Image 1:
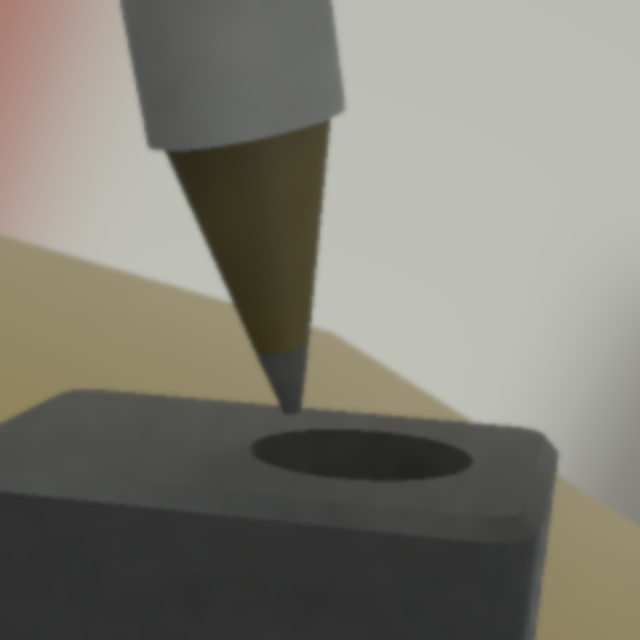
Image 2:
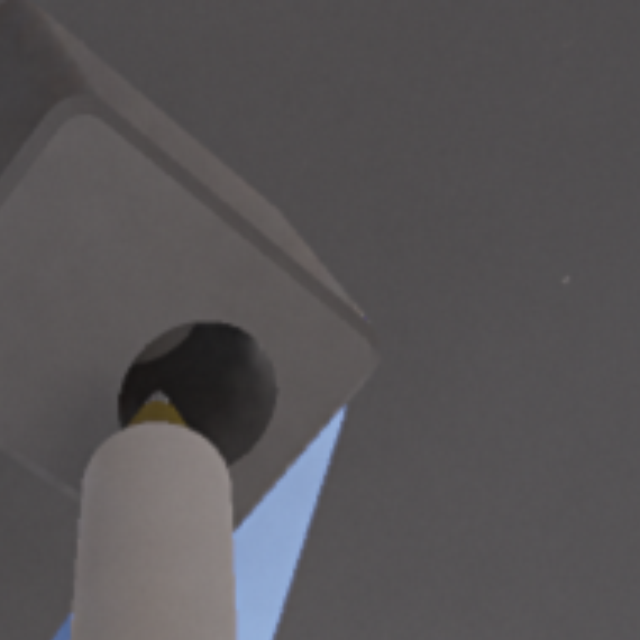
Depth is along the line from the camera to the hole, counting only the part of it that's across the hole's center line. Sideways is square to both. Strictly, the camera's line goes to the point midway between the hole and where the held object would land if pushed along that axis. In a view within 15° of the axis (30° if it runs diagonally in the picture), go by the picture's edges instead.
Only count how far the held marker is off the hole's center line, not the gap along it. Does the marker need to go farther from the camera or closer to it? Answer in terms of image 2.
Farther from the camera, by 3.4 mm.
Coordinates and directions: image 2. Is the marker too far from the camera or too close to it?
Too close to the camera, by 3.4 mm.
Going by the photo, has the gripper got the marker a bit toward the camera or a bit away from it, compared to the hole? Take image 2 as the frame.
A bit toward the camera, 3.4 mm.
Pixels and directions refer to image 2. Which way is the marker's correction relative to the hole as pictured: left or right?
Right
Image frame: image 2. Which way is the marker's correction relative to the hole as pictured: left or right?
Right
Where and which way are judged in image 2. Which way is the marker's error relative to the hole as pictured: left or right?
Left
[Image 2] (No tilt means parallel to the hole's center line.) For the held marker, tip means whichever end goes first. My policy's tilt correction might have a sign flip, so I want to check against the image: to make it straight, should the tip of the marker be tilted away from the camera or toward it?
The tip should be tilted toward the camera.
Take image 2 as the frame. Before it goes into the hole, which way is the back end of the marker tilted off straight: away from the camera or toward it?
The back end is tilted 7° toward the camera.
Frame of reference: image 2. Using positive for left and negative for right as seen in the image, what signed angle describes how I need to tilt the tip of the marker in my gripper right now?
12°
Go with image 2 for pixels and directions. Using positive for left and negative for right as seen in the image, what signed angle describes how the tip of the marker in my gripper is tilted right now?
-12°
